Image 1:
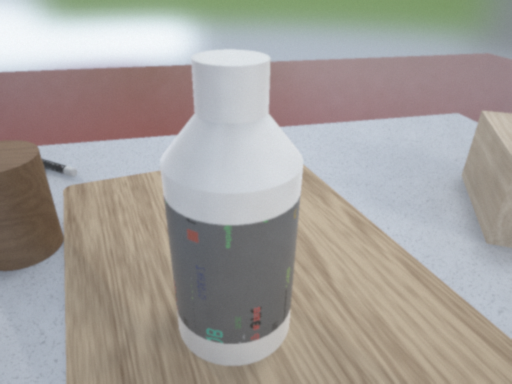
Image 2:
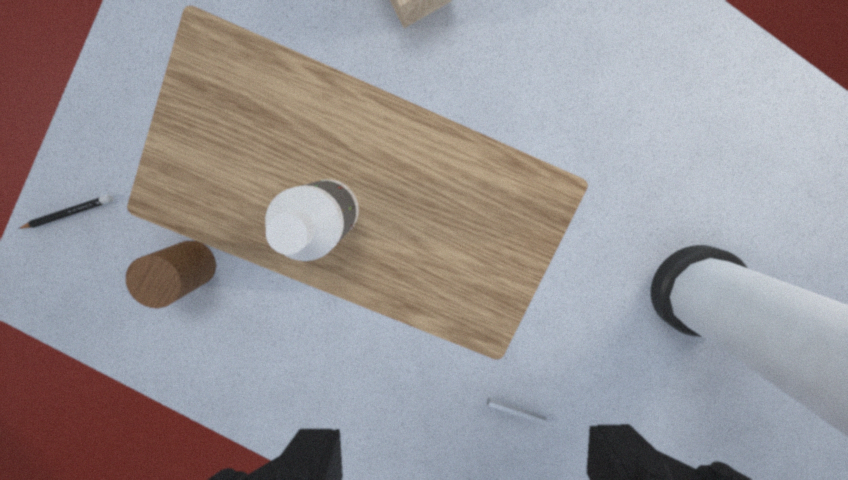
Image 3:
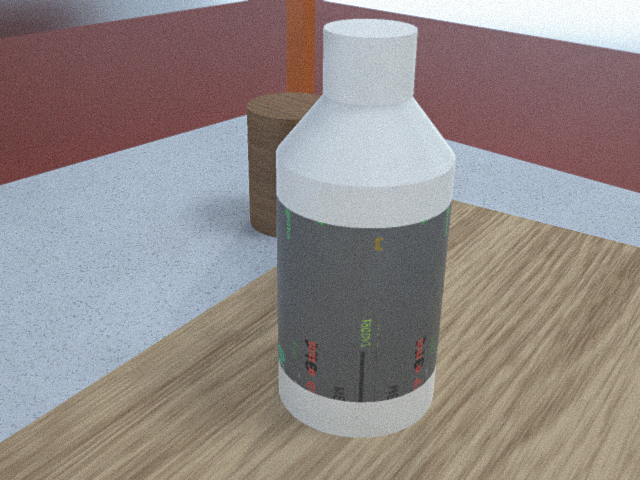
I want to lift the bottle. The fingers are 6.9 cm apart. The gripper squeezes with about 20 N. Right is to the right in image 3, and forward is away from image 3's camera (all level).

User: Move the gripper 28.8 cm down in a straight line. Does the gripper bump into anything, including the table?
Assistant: No
